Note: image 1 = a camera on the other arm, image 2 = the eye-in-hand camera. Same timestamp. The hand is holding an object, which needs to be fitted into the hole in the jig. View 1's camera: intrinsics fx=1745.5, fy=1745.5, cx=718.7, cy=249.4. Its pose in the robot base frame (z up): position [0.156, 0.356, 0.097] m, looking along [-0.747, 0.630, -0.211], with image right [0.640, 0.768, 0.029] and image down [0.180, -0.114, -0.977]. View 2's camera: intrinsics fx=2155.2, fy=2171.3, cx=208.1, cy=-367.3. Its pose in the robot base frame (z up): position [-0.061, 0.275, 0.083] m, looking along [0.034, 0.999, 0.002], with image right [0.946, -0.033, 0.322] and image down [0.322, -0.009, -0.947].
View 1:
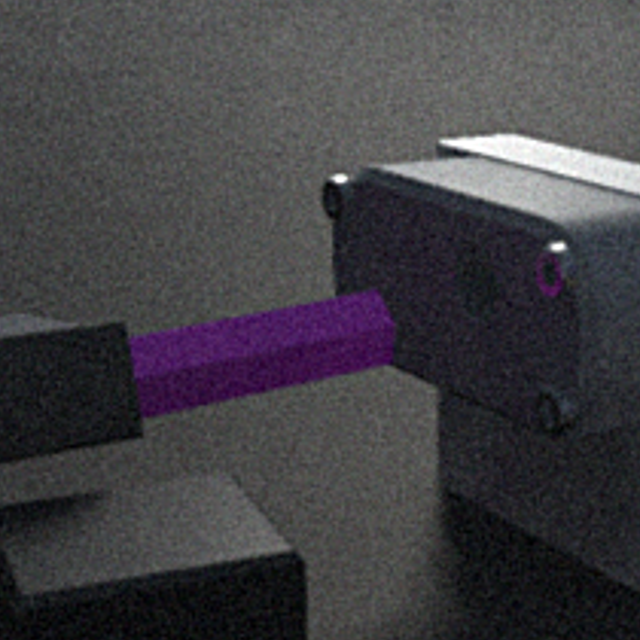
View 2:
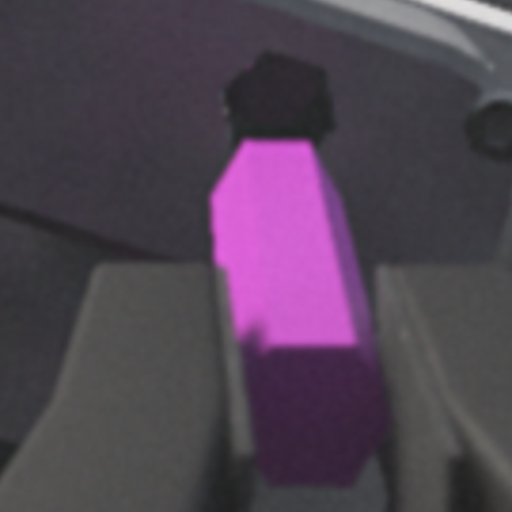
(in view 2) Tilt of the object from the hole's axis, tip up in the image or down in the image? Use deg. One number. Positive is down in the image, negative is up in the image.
-2
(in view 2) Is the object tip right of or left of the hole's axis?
left
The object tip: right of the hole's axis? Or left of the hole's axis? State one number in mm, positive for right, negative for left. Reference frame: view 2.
-1.2
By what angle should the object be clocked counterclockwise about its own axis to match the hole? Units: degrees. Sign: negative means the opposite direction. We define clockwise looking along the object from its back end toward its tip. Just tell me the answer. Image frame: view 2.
-18
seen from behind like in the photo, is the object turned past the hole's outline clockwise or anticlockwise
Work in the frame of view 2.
anticlockwise
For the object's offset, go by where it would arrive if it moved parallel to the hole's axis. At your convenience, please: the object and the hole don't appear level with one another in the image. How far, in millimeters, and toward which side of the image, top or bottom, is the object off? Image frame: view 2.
Toward the bottom, 4.1 mm
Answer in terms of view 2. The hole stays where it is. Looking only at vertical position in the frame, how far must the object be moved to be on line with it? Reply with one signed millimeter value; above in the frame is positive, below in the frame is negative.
+4.1 mm
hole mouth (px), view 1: (475, 281)
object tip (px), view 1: (374, 329)
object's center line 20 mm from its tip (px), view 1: (223, 360)
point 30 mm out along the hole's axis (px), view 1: (260, 312)
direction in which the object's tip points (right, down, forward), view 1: [0.77, -0.16, 0.62]
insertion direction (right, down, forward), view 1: [0.77, -0.11, 0.63]
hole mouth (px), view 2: (279, 110)
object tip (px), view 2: (276, 197)
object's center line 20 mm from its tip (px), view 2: (289, 278)
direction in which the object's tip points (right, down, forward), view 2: [-0.02, -0.05, 1.00]
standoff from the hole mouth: 14.8 mm
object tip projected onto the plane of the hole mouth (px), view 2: (266, 154)
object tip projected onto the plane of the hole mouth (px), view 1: (475, 313)
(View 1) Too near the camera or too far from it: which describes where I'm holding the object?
Too far from it.
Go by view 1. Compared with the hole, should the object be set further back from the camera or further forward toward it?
Further forward
